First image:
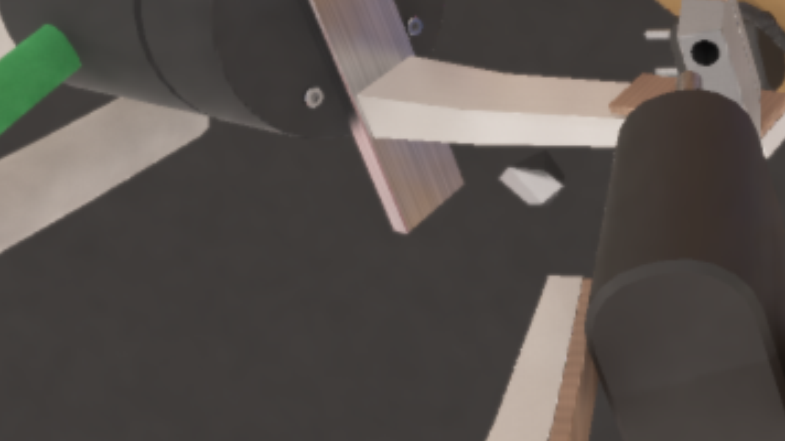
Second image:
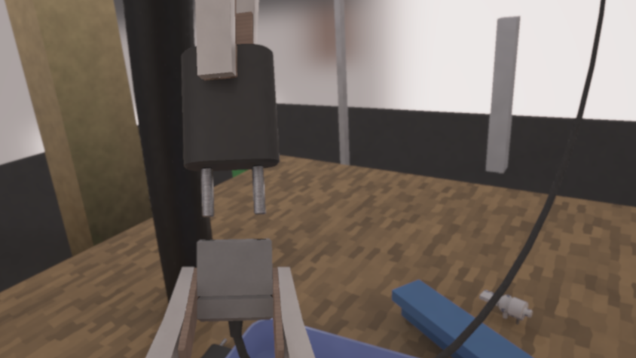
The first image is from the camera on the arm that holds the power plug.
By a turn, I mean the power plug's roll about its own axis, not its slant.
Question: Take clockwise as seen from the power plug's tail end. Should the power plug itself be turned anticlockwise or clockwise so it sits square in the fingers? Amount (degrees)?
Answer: 15° clockwise
